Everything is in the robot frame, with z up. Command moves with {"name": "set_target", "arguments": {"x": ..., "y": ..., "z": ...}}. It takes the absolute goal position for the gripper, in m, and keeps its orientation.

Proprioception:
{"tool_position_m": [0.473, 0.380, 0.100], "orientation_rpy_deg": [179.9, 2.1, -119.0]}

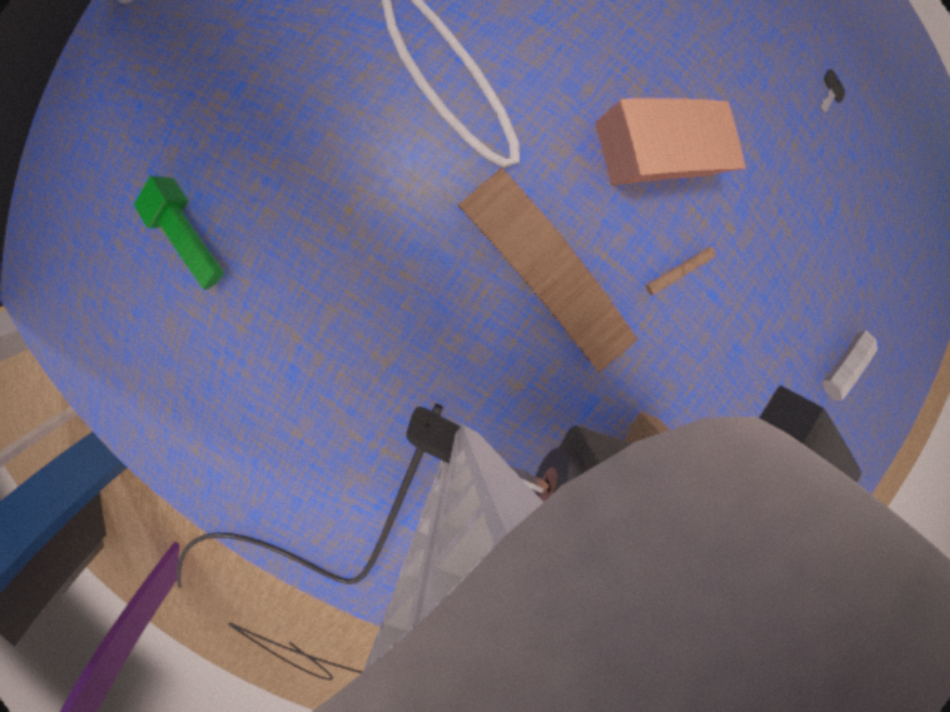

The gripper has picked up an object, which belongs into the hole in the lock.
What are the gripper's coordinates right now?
[0.473, 0.380, 0.100]
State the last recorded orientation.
[179.9, 2.1, -119.0]
